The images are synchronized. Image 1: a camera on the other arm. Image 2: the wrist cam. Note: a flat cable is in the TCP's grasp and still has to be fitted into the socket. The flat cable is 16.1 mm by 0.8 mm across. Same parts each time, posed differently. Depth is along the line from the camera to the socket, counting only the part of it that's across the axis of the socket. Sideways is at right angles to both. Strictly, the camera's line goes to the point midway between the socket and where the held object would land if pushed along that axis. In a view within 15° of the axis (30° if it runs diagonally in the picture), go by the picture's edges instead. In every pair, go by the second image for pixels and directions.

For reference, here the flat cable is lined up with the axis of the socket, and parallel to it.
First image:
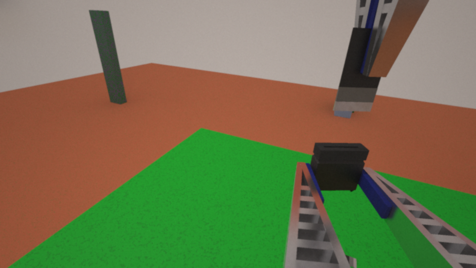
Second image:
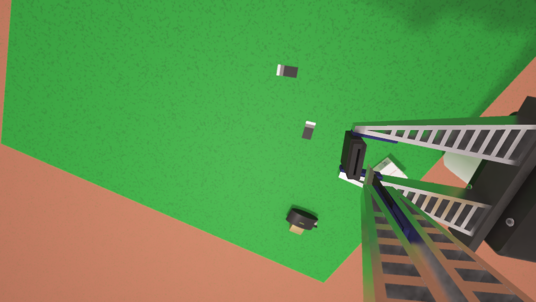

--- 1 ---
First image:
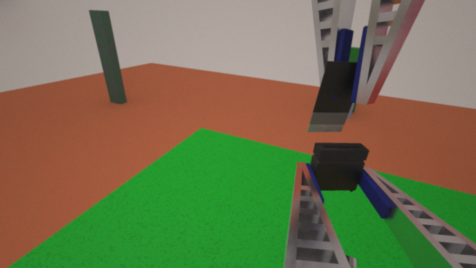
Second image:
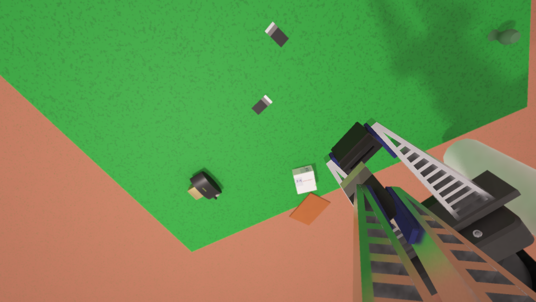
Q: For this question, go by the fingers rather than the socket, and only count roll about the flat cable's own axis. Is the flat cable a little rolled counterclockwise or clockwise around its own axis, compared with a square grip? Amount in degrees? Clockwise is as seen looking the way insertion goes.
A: Clockwise, 33.0 degrees
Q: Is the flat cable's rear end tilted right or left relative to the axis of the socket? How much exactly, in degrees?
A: Right, 3.2 degrees
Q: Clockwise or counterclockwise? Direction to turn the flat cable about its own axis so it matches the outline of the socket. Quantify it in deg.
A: Clockwise, 2.7 degrees
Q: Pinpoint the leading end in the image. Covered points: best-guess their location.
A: (350,173)
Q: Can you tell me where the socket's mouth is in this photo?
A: (362,158)

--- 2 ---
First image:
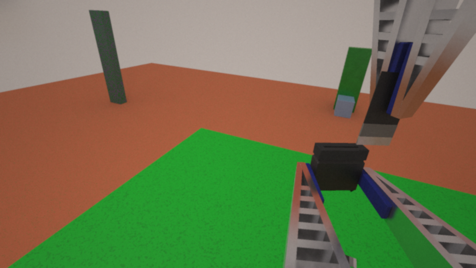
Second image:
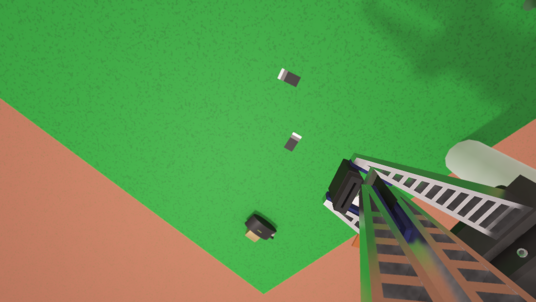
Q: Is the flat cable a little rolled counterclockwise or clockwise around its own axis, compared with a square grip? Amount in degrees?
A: Clockwise, 13.2 degrees
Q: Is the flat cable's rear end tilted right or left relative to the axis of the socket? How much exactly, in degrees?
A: Right, 1.3 degrees
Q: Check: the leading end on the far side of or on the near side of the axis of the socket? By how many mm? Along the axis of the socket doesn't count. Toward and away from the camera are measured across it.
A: Near side, 7 mm
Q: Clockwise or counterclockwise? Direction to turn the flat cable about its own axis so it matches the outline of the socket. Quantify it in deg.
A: Clockwise, 3.7 degrees
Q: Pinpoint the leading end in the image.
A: (365,180)
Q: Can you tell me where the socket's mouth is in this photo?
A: (348,195)

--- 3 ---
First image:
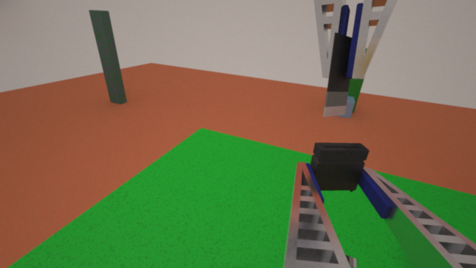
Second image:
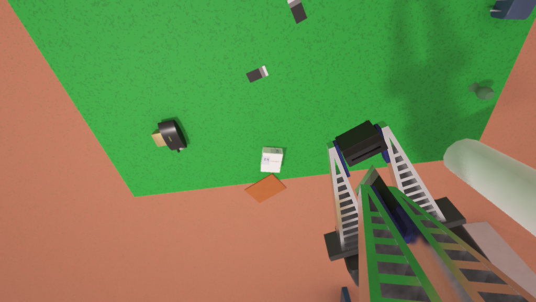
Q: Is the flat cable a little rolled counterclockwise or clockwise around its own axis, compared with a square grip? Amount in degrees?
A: Clockwise, 21.3 degrees
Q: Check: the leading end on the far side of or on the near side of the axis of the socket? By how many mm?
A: 0 mm
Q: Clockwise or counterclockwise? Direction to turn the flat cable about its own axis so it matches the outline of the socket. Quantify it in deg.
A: Clockwise, 33.7 degrees
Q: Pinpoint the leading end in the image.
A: (363,177)
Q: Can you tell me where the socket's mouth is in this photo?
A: (366,153)
